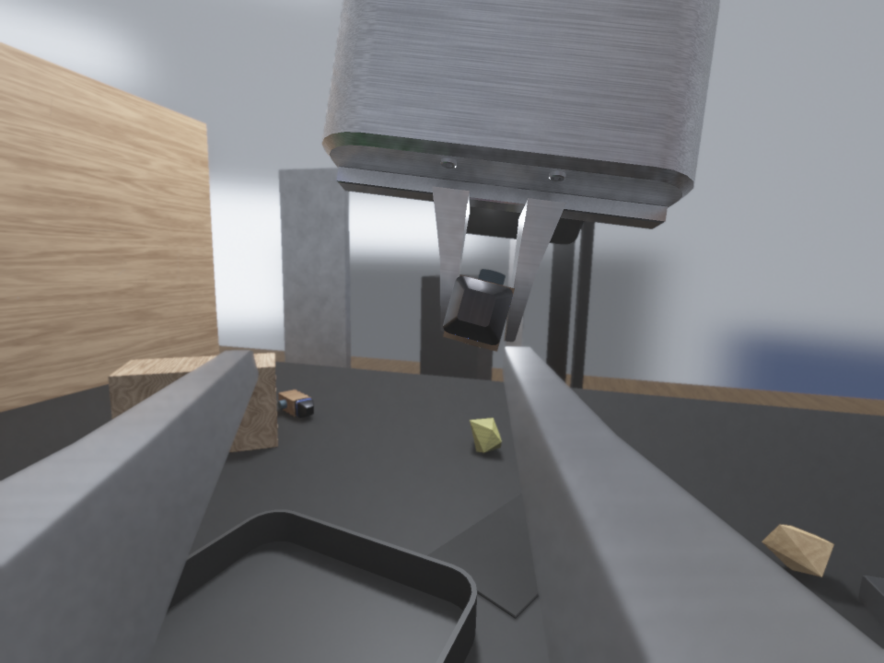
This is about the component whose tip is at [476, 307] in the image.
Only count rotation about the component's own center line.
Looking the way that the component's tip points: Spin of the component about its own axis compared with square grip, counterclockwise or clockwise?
Counterclockwise
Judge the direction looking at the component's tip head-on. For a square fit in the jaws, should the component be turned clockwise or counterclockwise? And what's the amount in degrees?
7° counterclockwise
